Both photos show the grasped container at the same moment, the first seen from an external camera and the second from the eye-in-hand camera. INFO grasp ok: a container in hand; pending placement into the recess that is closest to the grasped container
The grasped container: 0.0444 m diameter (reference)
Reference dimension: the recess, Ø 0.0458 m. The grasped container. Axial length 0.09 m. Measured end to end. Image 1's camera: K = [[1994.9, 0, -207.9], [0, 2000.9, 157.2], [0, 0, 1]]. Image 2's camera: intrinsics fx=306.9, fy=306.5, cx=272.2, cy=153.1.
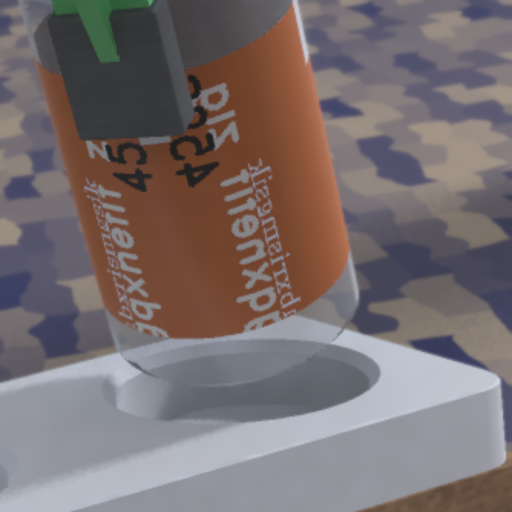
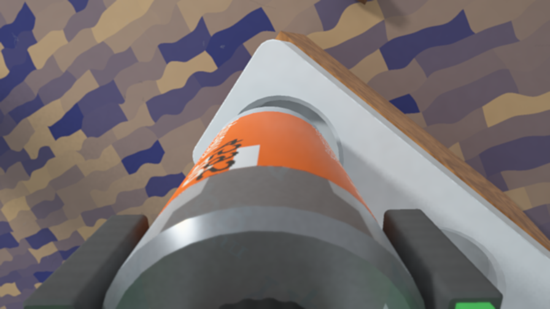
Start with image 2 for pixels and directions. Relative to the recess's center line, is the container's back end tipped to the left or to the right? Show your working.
Leading end at (270, 165)
50 mm back along its center line: (267, 243)
If it were straight, that would be at (193, 234)
The difference has a component of 69.2 px to the right
At about 4.17 px/mm, that's 69.2 / 4.17 = 16.6 mm
Its back end leans asin(16.6 / 50) = 19° that way, so its leading end points to the left
=> right
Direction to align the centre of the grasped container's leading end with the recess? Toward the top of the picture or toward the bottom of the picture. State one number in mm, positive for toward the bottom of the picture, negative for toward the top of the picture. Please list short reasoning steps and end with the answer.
Leading end at (270, 165), recess at (280, 157)
Gap along the axis ≈ 11.1 mm
Pushed straight in, it lands at (279, 156)
Its miss has a component of 0.7 px toward the top of the picture
Scale that way ≈ 2.36 px/mm
Offset = 0.7 / 2.36 = 0.3 mm
=> 0.3
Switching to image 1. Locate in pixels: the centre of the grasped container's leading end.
(235, 318)
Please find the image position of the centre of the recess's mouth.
(238, 378)
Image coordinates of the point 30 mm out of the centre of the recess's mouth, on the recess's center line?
(222, 218)
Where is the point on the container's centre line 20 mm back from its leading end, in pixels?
(212, 226)
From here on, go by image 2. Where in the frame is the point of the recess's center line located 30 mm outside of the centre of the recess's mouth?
(251, 185)
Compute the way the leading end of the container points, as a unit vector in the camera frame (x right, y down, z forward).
[0.00, -0.30, 0.95]
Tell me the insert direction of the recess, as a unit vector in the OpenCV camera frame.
[0.33, -0.28, 0.90]
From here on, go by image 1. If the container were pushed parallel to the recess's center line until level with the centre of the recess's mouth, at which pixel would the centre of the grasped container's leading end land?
(241, 377)
